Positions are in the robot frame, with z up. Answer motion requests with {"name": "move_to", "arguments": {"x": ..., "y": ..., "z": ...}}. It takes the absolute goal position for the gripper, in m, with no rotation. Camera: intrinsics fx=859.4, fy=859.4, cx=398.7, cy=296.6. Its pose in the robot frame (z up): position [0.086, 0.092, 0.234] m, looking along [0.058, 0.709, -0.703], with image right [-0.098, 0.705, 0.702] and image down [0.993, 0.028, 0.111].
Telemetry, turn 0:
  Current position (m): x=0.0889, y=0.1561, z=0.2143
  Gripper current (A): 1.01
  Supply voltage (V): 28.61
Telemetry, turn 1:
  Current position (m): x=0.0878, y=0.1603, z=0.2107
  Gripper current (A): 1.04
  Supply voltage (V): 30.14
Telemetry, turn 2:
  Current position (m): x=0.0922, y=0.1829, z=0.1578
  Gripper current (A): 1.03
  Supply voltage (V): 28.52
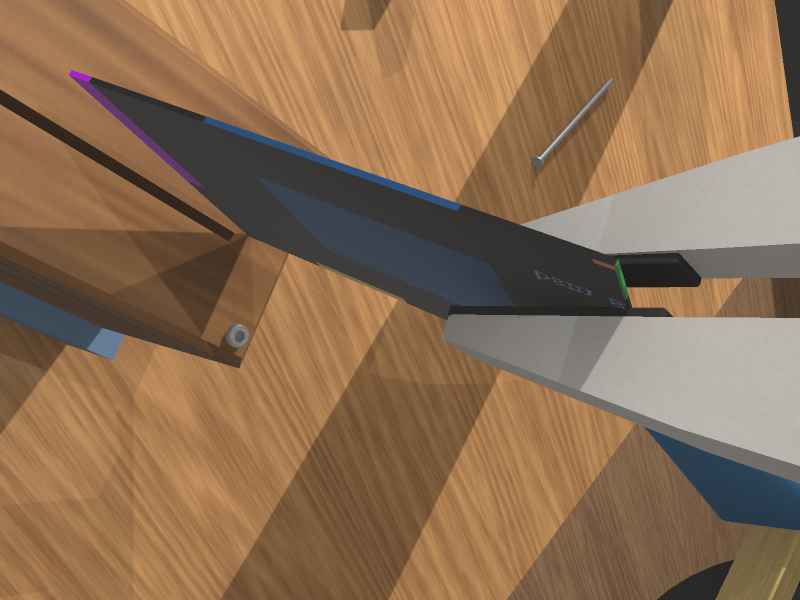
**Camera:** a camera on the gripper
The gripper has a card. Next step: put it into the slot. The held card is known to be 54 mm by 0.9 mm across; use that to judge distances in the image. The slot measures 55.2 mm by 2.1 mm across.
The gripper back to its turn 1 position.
{"name": "move_to", "arguments": {"x": 0.0878, "y": 0.1603, "z": 0.2107}}
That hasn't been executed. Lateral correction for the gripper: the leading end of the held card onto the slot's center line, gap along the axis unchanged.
{"name": "move_to", "arguments": {"x": 0.0932, "y": 0.1768, "z": 0.1578}}
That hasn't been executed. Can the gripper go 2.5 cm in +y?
{"name": "move_to", "arguments": {"x": 0.0922, "y": 0.2079, "z": 0.1578}}
